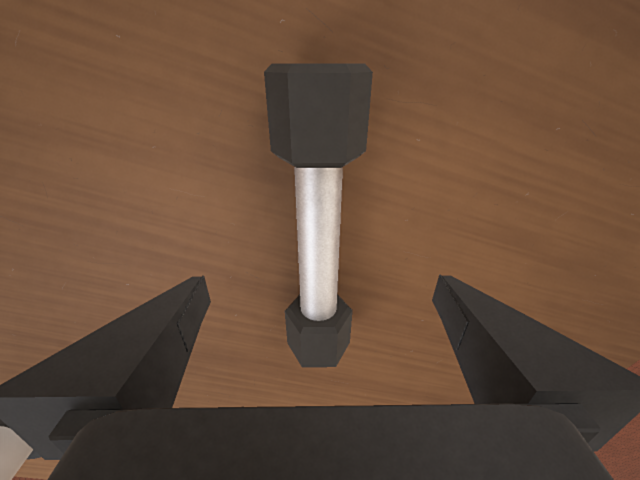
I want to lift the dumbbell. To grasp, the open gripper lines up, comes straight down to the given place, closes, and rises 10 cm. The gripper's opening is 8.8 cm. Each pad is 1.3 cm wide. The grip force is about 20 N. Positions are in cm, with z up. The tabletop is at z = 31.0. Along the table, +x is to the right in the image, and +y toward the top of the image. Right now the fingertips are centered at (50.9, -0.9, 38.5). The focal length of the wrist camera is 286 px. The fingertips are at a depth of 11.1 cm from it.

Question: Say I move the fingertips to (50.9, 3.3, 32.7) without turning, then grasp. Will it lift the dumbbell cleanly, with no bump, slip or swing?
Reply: No.

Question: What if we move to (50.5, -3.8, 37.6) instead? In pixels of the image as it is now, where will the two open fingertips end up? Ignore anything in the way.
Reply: (218, 322) and (406, 321)

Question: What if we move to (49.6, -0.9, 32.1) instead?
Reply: (219, 214) and (371, 214)
